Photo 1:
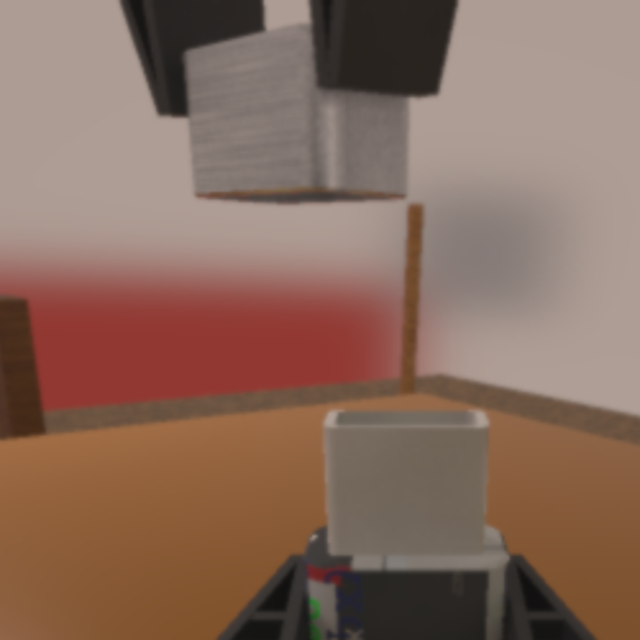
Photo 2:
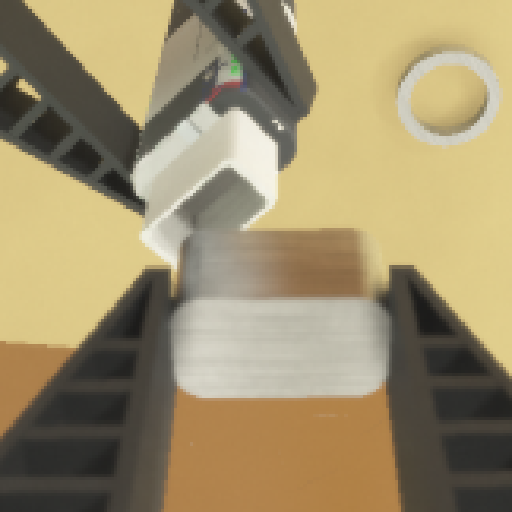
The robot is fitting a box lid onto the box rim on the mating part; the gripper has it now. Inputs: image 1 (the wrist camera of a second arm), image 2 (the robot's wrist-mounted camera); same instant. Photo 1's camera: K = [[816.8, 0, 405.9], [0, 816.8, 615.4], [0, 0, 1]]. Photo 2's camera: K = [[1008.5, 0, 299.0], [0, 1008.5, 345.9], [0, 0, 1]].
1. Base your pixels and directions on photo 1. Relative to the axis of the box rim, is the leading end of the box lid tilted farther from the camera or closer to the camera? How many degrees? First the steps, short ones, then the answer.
Leading end at (297, 198)
10 mm back along its center line: (295, 98)
If it were straight, that would be at (292, 97)
The difference has a component of 0.4 px farther from the camera
At about 1.43 px/mm, that's 0.4 / 1.43 = 0.3 mm
Its rear end leans asin(0.3 / 10) = 2° that way, so its leading end points closer to the camera
=> 2° closer
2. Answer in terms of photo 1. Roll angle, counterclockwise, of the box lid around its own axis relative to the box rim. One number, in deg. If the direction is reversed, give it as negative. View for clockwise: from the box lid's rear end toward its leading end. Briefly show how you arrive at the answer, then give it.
Across its leading end, its midline runs from (244, 193) to (345, 202)
Matched to the box rim, that would run from (289, 193) to (305, 202)
So it's rolled about 43° clockwise
=> -43
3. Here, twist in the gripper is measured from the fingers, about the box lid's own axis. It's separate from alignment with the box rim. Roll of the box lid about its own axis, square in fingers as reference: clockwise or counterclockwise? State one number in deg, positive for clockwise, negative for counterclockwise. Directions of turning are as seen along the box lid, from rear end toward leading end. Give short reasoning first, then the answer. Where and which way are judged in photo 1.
Across its leading end, its midline runs from (244, 193) to (345, 202)
Square in the fingers, that would run from (244, 193) to (345, 202)
So it's rolled about 0°
=> 0
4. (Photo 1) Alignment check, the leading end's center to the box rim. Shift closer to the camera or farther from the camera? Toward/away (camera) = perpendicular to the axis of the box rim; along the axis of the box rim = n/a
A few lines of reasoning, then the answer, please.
Photo 1: leading end at (297, 198), box rim at (406, 418)
Photo 2: leading end at (280, 276), box rim at (207, 218)
Let g be the gap along the axis, d the offset away from photo 1's camera, and s the offset to the right in photo 1
s ≈ -12.5 mm
In photo 1 it looks 25.0 mm out along the axis: 0.98 g + 0.2 d + 0.01 s = 25.0
In photo 2 it looks 10.0 mm across the axis (right is positive): 0.82 d - 0.58 s = 10.0
Solving: g = 25.0 mm, d = 3.4 mm
=> closer
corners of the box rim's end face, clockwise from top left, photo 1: (329, 410), (483, 410), (490, 427), (322, 427)
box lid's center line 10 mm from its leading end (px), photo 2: (280, 326)
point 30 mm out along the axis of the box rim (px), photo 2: (193, 342)
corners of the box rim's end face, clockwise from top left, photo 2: (136, 236), (231, 154), (280, 200), (185, 277)
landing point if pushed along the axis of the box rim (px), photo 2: (280, 179)
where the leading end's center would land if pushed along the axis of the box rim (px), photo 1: (308, 414)
